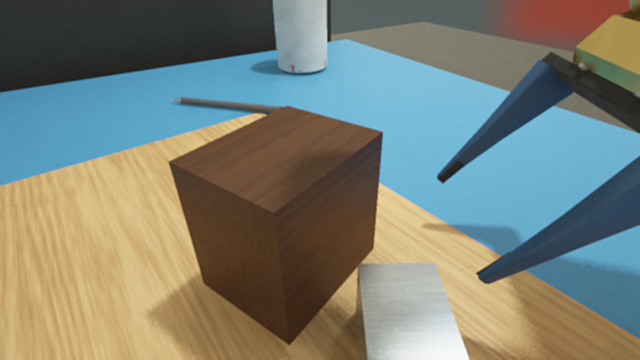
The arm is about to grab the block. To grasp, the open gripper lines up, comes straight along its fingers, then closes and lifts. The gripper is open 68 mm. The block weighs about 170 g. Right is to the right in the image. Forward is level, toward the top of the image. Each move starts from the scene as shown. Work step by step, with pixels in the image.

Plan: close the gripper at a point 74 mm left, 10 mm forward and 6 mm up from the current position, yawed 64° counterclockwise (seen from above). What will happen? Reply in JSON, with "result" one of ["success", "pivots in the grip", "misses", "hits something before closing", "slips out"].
Open fingertips: (248, 182) and (366, 220)
Their height above the table: 35 mm
Way in: clear.
The fingers overlap it by 44 mm from their tips.
Width at the pads: 58 mm
Once gripped, the pads press on it head-on.
Weight: about 170 g
Center of mass: (288, 212)
The pads can hold that.
Answer: {"result": "success"}

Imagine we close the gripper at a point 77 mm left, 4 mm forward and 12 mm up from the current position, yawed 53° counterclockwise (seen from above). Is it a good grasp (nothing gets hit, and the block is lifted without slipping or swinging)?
Open fingertips: (246, 174) and (353, 227)
Their height above the table: 41 mm
Way in: clear.
The fingers overlap it by 40 mm from their tips.
Width at the pads: 56 mm
Once gripped, the pads press on it head-on.
Weight: about 170 g
Center of mass: (288, 212)
The pads can hold that.
Answer: Yes.

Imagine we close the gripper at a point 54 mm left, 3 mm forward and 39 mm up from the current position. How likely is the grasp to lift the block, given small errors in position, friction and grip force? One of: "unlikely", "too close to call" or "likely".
Open fingertips: (345, 194) and (344, 116)
Their height above the table: 67 mm
Way in: clear.
The fingers overlap it by 6 mm from their tips.
They meet a corner or a slope.
That's too steep for friction to hold.
Answer: unlikely

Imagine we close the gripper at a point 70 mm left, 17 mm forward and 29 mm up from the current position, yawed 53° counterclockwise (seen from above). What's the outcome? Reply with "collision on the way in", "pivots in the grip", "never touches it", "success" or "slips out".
Open fingertips: (260, 134) and (369, 177)
Their height above the table: 58 mm
Way in: clear.
The fingers overlap it by 19 mm from their tips.
Width at the pads: 56 mm
Once gripped, the pads press on it head-on.
Weight: about 170 g
Center of mass: (288, 212)
The pads can hold that.
Answer: success

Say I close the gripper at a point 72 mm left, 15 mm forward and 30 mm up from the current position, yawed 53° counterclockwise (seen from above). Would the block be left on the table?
Open fingertips: (255, 133) and (364, 177)
Their height above the table: 59 mm
Way in: clear.
The fingers overlap it by 17 mm from their tips.
Width at the pads: 56 mm
Once gripped, the pads press on it head-on.
Weight: about 170 g
Center of mass: (288, 212)
The pads can hold that.
Answer: No.
